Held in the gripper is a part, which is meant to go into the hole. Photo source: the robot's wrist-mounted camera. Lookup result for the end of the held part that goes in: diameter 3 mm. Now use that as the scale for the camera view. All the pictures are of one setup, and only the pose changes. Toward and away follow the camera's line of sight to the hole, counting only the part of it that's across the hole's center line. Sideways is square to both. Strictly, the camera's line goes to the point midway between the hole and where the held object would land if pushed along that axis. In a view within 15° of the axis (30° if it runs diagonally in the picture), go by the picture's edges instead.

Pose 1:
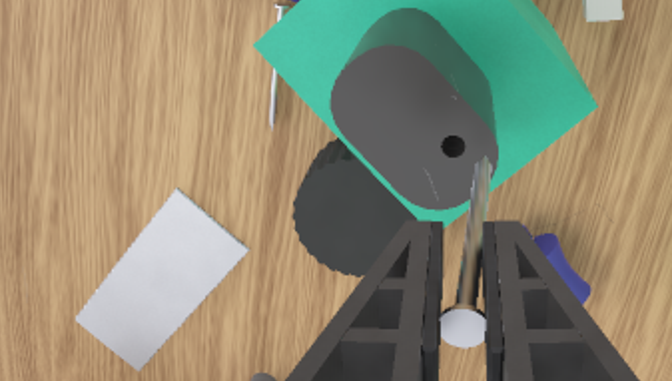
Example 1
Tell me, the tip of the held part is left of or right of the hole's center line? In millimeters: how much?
Right, 5.9 mm
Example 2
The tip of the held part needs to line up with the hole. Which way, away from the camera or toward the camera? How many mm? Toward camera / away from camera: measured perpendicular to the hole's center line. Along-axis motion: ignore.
Toward, 0.9 mm
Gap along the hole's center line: 2.9 mm

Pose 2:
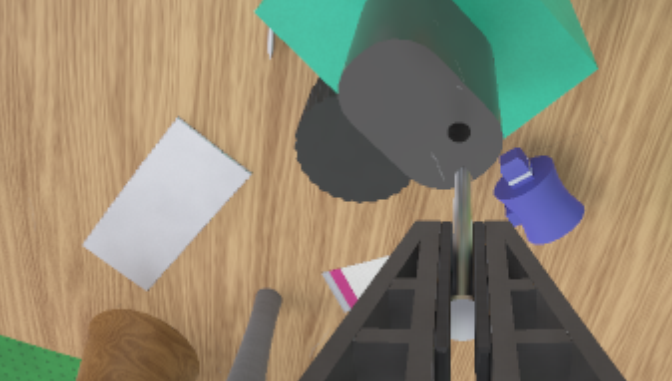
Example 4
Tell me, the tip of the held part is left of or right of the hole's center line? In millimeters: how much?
Right, 0.6 mm
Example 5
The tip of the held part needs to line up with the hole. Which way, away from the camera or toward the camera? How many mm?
Toward, 3.0 mm
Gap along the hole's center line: 7.9 mm

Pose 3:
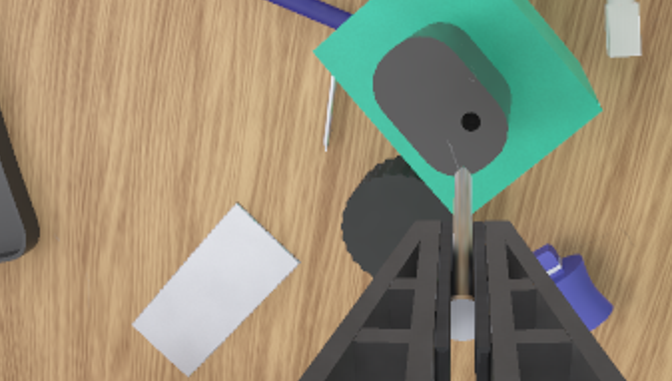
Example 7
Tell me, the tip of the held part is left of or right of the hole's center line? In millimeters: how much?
Right, 1.1 mm
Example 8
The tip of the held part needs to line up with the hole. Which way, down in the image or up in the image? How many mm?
Up, 1.1 mm
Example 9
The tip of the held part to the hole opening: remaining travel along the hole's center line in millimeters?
Hard to tell when looking along the axis: about 19 to 37 mm. A side view would help.

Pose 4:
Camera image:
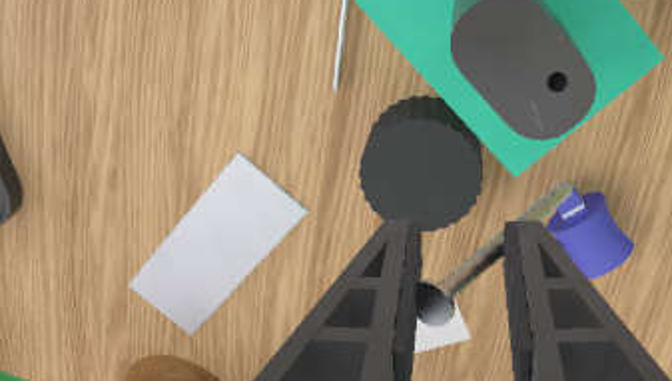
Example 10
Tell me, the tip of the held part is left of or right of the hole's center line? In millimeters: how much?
Left, 3.8 mm
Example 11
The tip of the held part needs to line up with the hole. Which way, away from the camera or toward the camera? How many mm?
Toward, 9.9 mm
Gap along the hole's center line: 28.9 mm
